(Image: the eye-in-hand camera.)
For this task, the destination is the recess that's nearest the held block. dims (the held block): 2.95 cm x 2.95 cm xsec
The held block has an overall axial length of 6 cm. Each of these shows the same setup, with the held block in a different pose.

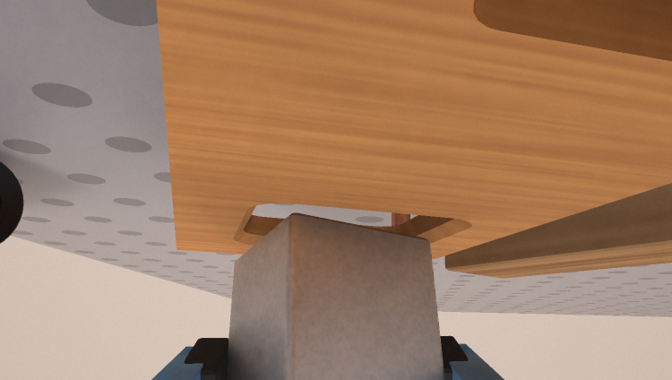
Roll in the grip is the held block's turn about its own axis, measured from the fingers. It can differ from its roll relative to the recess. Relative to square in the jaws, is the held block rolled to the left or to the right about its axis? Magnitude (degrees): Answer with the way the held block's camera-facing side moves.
28° right
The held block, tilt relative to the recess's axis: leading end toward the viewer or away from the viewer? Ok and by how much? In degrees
10° away
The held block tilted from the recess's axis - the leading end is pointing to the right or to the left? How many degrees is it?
2° left
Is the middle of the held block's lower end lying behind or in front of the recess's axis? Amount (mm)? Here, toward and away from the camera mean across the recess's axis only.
1 mm behind
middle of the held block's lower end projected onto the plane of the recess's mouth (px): (328, 234)
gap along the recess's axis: 3 mm

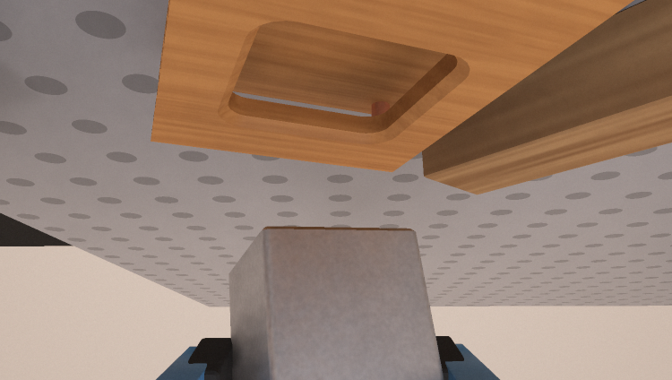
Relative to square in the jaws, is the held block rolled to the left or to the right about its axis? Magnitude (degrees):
21° right
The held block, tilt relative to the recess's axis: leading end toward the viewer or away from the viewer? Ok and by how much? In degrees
4° away
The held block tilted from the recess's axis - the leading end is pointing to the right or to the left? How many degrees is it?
6° left
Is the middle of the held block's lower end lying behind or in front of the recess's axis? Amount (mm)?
12 mm behind
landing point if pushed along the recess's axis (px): (316, 122)
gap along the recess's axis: 28 mm

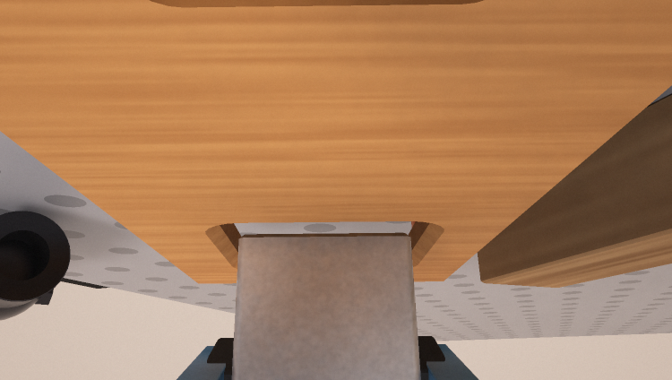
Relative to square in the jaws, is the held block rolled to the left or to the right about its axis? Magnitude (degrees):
0°
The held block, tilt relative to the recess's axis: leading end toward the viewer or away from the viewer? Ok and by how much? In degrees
0°
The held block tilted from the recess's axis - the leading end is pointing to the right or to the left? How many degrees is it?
0°
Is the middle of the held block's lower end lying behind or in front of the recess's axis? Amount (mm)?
0 mm
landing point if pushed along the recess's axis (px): (324, 251)
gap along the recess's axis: 0 mm

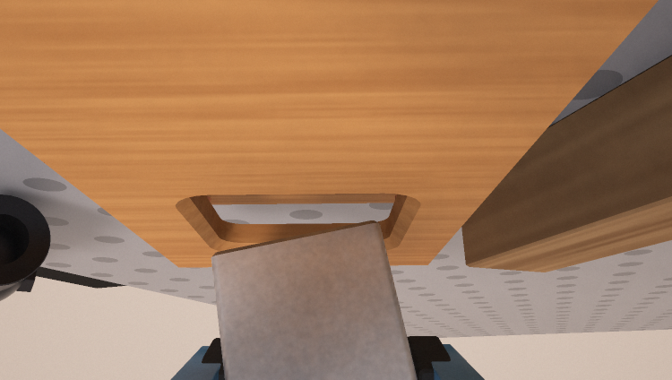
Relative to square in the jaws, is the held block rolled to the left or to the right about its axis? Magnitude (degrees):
3° left
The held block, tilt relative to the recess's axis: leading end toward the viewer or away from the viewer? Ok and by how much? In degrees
1° away
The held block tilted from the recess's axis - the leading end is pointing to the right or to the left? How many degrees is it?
10° left
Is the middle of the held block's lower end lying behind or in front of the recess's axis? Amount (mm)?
4 mm behind
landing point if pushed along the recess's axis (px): (302, 234)
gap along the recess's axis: 4 mm

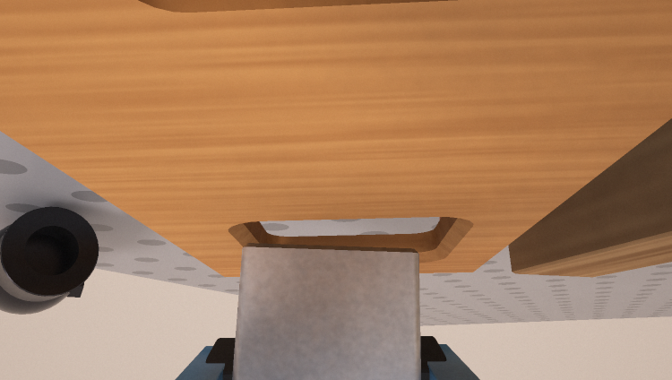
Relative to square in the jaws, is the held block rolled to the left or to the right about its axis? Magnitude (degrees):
0°
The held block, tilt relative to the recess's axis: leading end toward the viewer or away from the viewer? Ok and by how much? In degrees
4° toward
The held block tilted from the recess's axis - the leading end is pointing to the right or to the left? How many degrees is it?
3° right
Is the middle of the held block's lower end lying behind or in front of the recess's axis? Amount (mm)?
0 mm
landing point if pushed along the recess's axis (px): (329, 246)
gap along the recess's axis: 2 mm

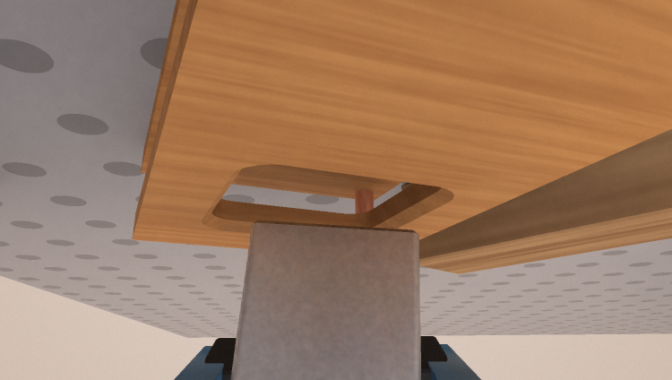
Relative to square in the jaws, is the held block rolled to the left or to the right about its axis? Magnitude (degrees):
0°
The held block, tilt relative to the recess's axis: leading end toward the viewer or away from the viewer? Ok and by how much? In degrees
5° away
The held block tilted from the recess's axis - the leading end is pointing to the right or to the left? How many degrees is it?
4° right
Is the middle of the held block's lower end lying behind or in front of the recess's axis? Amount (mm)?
5 mm behind
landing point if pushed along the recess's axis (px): (333, 218)
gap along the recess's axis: 7 mm

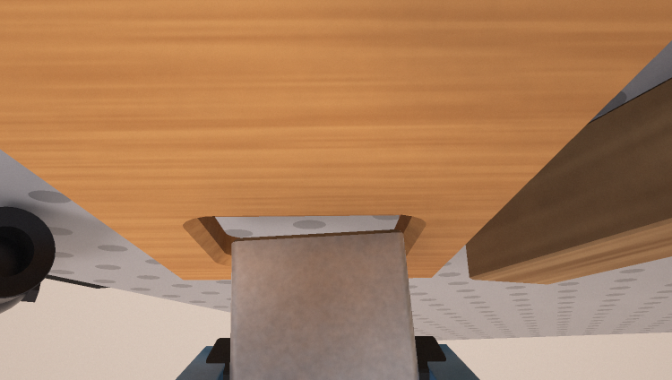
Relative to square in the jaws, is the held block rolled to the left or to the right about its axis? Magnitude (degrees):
1° left
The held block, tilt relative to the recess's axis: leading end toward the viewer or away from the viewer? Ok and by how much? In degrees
0°
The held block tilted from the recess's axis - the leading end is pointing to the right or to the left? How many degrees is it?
2° left
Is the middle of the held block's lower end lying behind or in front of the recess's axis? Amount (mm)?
2 mm behind
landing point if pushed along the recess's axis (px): (319, 248)
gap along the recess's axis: 1 mm

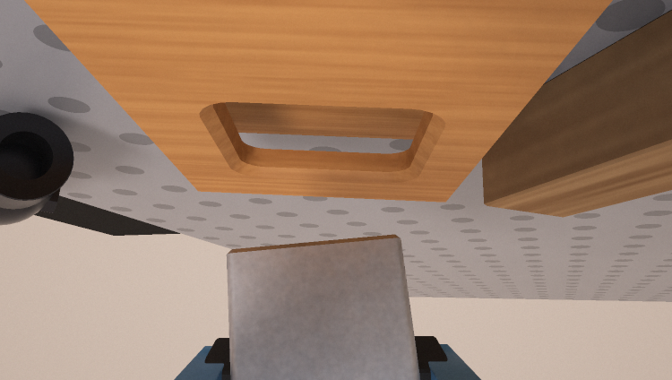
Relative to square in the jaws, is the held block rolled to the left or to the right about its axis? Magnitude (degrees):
0°
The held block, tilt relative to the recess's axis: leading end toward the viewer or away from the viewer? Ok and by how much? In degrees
1° away
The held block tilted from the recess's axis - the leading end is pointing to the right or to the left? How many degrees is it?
8° left
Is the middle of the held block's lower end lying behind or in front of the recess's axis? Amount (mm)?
7 mm behind
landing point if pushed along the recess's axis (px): (320, 161)
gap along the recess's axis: 19 mm
